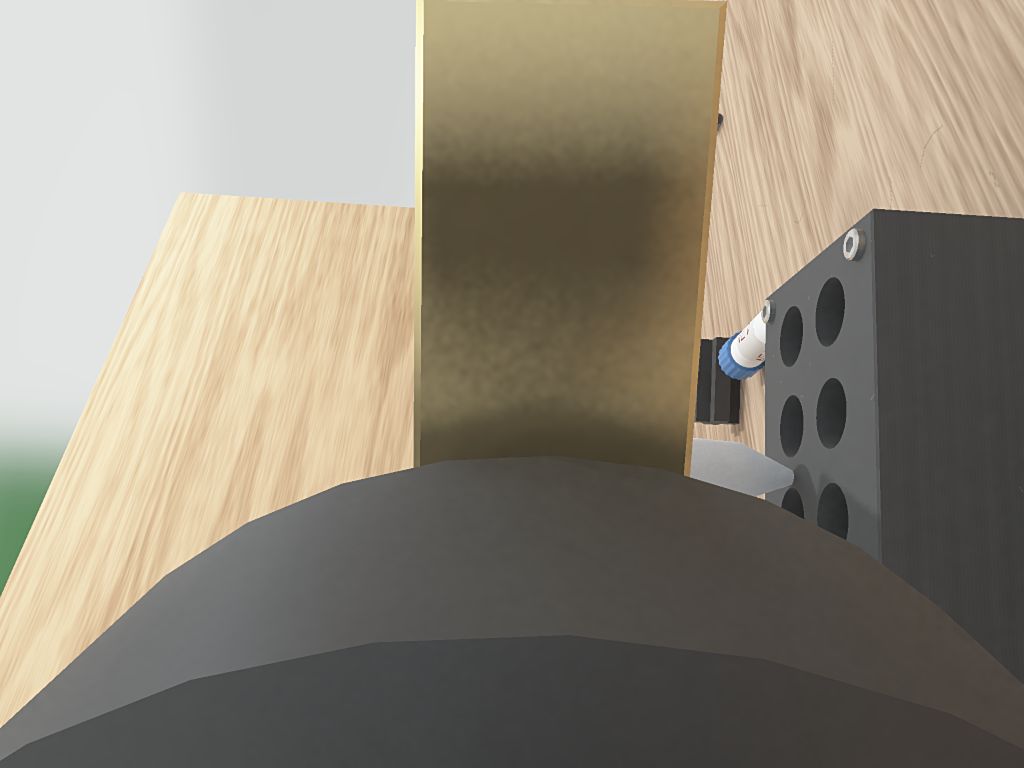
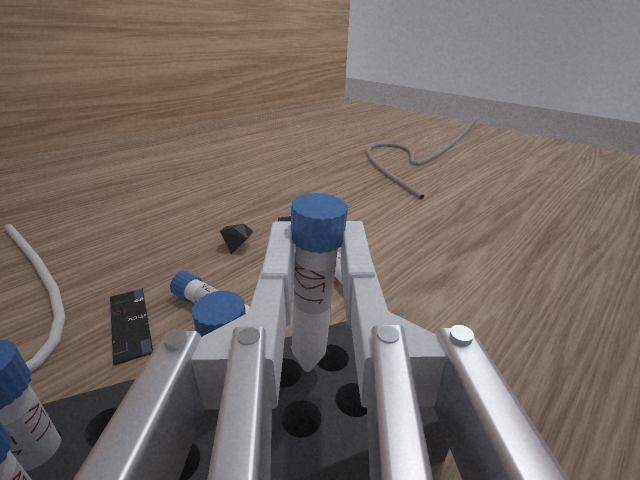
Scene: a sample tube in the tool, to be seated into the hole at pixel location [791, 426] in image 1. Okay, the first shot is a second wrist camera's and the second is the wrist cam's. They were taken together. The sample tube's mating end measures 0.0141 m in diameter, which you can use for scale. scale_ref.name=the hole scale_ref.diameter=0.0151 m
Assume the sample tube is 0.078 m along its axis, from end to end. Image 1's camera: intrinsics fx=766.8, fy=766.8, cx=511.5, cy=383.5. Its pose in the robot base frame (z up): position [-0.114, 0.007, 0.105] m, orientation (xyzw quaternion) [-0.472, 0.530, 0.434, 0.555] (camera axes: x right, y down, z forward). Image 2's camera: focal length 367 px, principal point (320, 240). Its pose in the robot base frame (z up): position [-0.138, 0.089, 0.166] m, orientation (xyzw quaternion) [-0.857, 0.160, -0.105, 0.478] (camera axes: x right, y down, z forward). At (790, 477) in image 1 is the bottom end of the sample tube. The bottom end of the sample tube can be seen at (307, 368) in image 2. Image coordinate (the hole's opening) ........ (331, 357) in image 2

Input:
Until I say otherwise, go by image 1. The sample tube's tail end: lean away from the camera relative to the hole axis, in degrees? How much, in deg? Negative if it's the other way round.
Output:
-2
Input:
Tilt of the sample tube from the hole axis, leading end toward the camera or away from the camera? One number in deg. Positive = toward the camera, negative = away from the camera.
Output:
-2
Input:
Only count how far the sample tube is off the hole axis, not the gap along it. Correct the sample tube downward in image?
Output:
No
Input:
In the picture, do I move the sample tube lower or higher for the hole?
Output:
Move it higher in the picture.
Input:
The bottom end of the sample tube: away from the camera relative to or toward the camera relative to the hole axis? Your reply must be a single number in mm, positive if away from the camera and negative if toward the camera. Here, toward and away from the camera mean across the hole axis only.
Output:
-3.9
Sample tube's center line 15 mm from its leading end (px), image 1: (727, 471)
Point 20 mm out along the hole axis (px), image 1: (708, 421)
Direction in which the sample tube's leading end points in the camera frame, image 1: [0.99, 0.10, 0.04]
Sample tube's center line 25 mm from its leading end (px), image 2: (310, 326)
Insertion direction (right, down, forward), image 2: [-0.03, 0.85, 0.52]
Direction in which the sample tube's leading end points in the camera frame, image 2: [-0.07, 0.84, 0.54]
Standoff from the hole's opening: 1.1 mm
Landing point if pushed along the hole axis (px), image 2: (307, 370)
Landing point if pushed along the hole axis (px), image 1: (795, 477)
